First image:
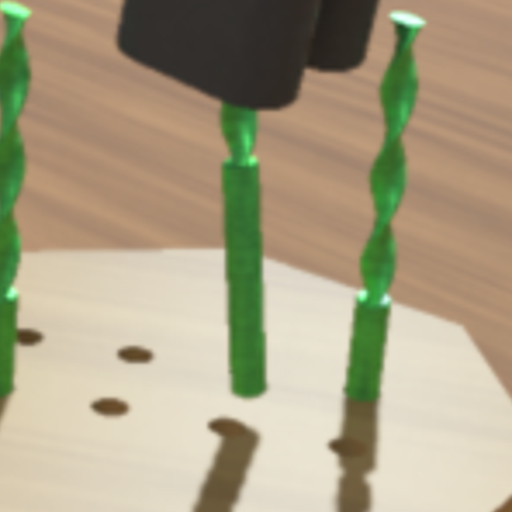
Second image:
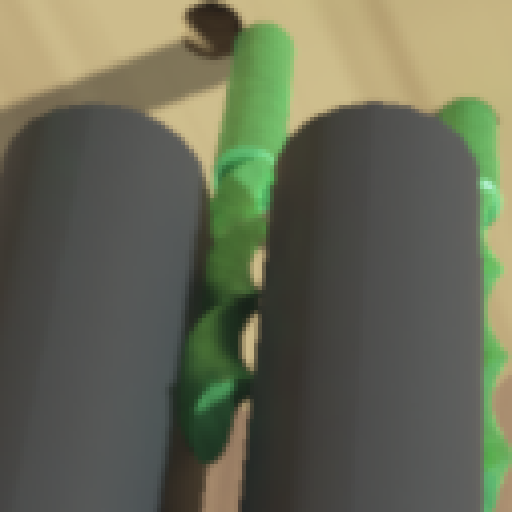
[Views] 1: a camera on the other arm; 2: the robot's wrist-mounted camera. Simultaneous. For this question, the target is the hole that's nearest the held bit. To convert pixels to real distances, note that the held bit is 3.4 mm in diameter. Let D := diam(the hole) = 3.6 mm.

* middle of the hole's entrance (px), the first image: [227, 427]
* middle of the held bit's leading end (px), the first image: [248, 393]
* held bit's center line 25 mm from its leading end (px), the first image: [238, 127]
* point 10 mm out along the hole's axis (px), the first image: [236, 327]
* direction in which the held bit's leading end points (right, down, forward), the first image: [0.06, 0.95, 0.29]
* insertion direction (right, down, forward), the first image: [-0.05, 0.92, 0.39]
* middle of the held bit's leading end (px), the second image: [264, 50]
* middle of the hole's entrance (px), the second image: [212, 30]
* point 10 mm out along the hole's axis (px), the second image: [198, 111]
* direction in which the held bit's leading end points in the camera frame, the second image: [0.00, -0.42, 0.91]
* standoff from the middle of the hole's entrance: 2 mm
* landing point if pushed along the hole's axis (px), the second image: [267, 32]
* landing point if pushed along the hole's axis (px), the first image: [246, 415]
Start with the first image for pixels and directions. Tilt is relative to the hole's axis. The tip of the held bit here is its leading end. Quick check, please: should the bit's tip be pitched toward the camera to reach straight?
No
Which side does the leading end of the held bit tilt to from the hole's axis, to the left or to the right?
right
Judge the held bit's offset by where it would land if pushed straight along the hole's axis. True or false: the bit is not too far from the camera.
False
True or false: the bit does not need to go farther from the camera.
True
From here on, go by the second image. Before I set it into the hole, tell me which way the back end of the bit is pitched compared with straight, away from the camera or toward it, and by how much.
Toward the camera by 9°
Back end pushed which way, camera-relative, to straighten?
Away from the camera.
